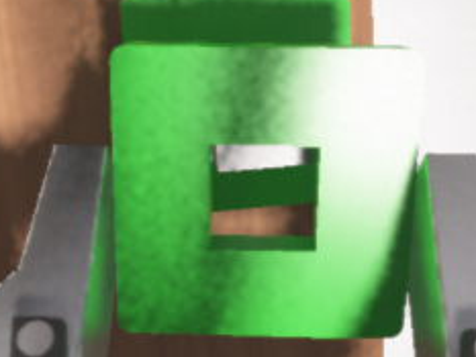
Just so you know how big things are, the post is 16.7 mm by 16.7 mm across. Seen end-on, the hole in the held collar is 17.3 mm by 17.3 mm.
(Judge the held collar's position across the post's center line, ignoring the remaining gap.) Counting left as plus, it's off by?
0.8 mm
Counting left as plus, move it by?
-0.8 mm
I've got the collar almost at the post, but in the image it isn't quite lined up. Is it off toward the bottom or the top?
bottom
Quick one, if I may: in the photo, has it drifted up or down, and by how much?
Down, 10.4 mm
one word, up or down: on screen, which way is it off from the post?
down
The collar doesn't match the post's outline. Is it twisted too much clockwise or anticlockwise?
clockwise
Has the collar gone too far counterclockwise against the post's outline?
No
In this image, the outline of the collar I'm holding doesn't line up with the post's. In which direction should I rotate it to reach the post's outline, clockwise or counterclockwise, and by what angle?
Counterclockwise, 5°.
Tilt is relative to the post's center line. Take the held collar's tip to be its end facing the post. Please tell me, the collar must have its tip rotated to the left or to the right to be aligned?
To the left.
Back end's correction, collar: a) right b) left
a
